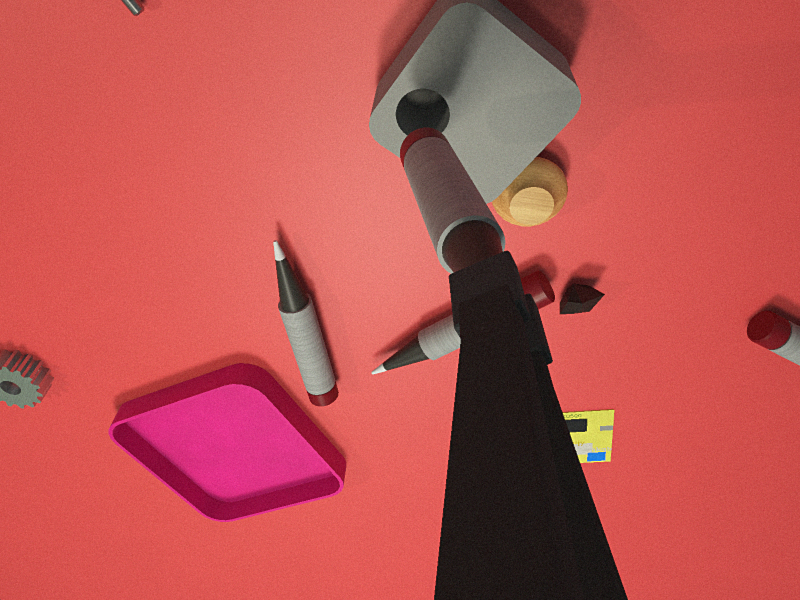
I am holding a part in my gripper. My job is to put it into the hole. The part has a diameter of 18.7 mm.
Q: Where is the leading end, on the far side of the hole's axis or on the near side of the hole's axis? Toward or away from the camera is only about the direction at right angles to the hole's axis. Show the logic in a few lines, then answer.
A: Leading end at (424, 151), hole at (422, 115)
Gap along the axis ≈ 24.9 mm
Pushed straight in, it lands at (426, 122)
Its miss has a component of 7.6 px to the far side
Scale that way ≈ 2.39 px/mm
Offset = 7.6 / 2.39 = 3.2 mm
Answer: Far side
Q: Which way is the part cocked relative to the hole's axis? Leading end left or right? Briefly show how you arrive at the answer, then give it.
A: Leading end at (424, 151)
50 mm back along its center line: (451, 206)
If it were straight, that would be at (420, 226)
The difference has a component of 29.7 px right
At about 3.27 px/mm, that's 29.7 / 3.27 = 9.1 mm
Its tail end leans asin(9.1 / 50) = 10° that way, so its leading end points left
Answer: Left
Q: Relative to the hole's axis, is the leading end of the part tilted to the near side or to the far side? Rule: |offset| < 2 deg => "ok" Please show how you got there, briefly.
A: Leading end at (424, 151)
50 mm back along its center line: (451, 206)
If it were straight, that would be at (420, 226)
The difference has a component of 19.0 px to the near side
At about 2.79 px/mm, that's 19.0 / 2.79 = 6.8 mm
Its tail end leans asin(6.8 / 50) = 8° that way, so its leading end points to the far side
Answer: Far side
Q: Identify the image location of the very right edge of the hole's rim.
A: (449, 116)
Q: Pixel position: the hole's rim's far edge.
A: (421, 140)
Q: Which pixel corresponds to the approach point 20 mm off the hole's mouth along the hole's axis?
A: (421, 137)
